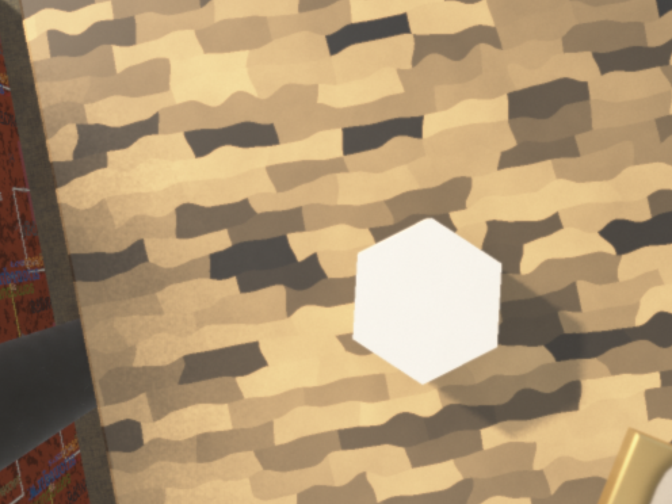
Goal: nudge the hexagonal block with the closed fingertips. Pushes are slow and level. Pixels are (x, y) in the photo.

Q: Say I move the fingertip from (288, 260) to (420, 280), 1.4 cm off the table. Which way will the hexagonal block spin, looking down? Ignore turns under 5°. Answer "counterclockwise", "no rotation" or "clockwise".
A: clockwise
